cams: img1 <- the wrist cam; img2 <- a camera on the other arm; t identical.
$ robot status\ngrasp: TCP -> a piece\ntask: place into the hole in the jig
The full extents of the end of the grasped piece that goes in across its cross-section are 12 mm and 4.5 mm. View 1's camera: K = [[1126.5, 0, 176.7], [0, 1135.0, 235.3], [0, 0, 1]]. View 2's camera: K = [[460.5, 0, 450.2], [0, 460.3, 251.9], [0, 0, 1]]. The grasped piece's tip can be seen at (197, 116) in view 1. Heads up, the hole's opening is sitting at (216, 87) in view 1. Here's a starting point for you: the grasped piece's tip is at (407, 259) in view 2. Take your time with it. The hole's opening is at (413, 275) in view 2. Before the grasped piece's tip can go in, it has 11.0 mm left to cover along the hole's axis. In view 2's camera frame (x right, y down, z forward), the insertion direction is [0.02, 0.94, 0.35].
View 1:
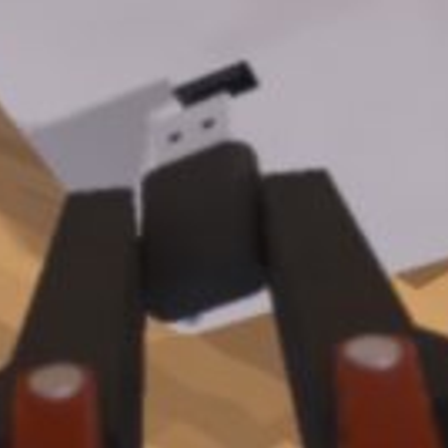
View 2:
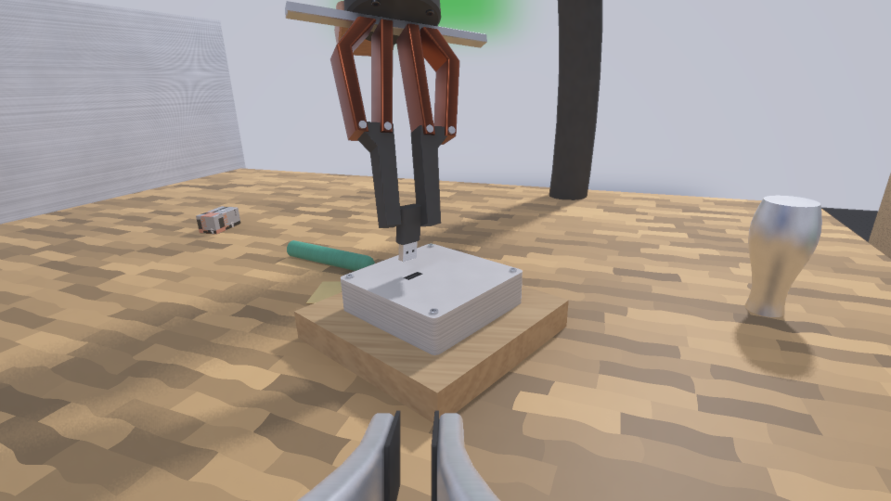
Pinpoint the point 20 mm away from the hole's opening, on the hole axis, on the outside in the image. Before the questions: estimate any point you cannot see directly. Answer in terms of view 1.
(210, 171)
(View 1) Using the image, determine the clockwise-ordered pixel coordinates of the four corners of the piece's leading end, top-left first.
(154, 120), (226, 90), (239, 112), (168, 141)
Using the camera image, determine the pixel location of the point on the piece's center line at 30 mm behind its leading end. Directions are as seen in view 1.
(203, 264)
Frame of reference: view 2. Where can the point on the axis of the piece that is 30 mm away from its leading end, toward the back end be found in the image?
(409, 213)
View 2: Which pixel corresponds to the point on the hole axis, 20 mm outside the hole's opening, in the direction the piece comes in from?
(411, 246)
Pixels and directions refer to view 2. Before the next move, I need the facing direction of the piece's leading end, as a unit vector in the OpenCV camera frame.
[-0.06, 0.94, 0.34]
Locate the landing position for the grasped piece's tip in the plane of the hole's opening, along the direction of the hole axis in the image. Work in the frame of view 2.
(408, 274)
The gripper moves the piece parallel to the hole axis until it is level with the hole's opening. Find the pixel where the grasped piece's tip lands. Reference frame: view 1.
(200, 72)
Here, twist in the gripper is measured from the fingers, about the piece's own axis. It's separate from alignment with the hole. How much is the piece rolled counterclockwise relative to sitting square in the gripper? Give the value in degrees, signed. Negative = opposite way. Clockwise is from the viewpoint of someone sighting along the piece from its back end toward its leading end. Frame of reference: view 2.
22.5
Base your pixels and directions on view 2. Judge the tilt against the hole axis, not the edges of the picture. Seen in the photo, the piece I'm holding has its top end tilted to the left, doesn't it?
No
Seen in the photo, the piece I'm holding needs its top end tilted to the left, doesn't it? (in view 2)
Yes
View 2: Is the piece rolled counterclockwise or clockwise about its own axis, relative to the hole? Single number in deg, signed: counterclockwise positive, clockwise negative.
-0.6
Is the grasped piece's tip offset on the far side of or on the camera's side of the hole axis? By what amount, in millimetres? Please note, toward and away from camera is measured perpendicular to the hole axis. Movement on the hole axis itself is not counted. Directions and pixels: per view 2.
Far side, 2.1 mm
